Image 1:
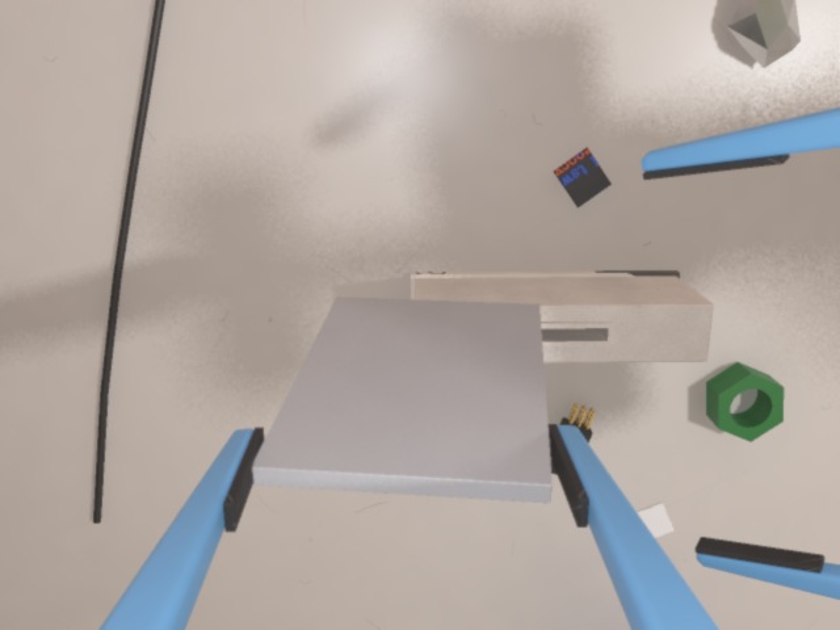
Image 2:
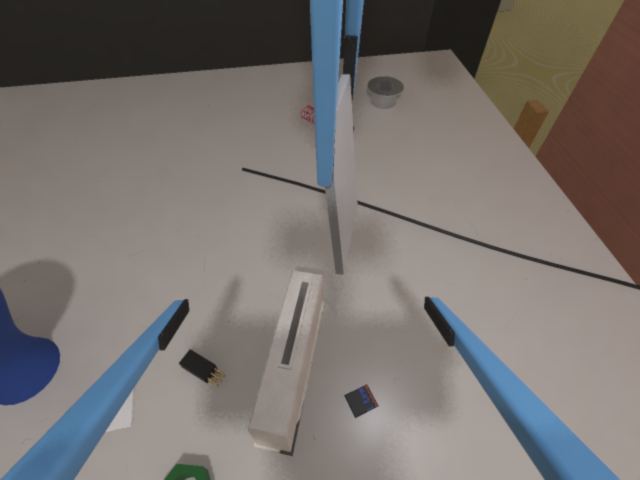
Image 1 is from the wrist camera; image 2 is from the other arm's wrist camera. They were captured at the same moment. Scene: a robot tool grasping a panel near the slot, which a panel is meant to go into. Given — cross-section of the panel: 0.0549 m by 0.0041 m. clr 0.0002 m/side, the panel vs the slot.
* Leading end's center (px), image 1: (436, 307)
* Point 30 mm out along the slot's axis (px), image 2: (293, 295)
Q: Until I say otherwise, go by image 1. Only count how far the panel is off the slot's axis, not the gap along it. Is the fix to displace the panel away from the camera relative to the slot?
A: Yes
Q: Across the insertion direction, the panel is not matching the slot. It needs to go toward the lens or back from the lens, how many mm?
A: Back from the lens, 33.0 mm.
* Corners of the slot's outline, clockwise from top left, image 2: (301, 281), (308, 282), (288, 365), (280, 363)
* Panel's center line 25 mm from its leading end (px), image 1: (427, 350)
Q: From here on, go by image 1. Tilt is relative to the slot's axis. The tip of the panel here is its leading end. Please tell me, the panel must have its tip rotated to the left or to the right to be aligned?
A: To the left.
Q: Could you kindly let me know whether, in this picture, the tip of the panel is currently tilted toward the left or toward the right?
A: The tip is tilted toward the right.
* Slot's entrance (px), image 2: (295, 320)
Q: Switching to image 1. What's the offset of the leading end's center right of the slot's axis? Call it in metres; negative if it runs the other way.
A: -0.0227
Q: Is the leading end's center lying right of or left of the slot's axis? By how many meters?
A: 0.0227 m left
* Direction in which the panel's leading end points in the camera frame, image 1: [0.11, -0.43, 0.90]
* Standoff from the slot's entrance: 0.0464 m
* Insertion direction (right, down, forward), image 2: [0.01, 0.61, 0.79]
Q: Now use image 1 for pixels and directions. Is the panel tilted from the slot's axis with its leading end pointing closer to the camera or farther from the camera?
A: Closer
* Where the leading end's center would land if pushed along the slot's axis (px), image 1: (431, 266)
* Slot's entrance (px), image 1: (526, 335)
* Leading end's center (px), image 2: (347, 237)
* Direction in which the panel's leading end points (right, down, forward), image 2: [0.12, 0.72, 0.68]
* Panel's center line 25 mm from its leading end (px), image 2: (344, 201)
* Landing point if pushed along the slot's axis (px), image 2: (343, 282)
